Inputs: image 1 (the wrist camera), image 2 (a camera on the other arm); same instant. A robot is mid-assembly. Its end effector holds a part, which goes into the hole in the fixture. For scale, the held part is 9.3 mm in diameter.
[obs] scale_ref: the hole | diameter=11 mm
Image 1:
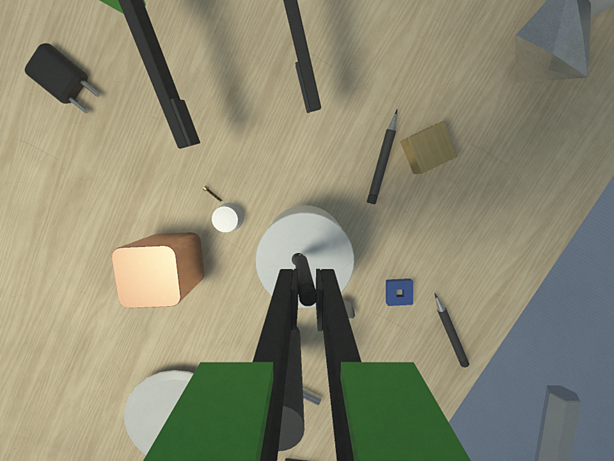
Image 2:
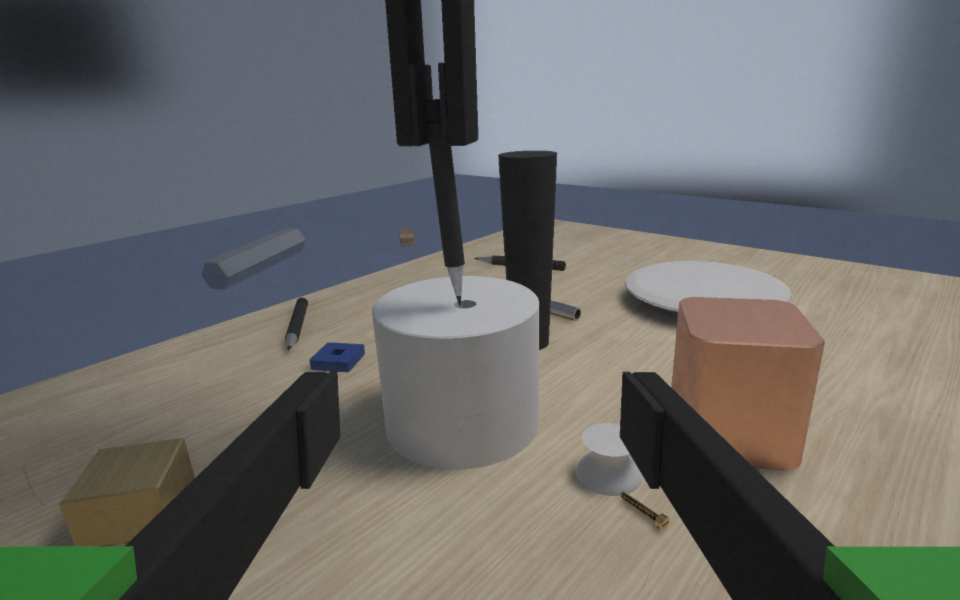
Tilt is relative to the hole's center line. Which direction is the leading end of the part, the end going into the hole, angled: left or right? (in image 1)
left
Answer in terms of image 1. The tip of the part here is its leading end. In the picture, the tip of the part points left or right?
left
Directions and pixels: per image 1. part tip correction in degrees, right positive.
3
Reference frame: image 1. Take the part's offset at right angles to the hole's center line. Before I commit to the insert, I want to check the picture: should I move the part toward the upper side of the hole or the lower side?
Move it toward the lower side in the picture.
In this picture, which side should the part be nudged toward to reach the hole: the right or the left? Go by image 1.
It should be nudged toward the left.
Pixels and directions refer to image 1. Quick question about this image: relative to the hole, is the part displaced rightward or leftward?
It's displaced rightward.
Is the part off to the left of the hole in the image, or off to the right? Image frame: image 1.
It's off to the right.
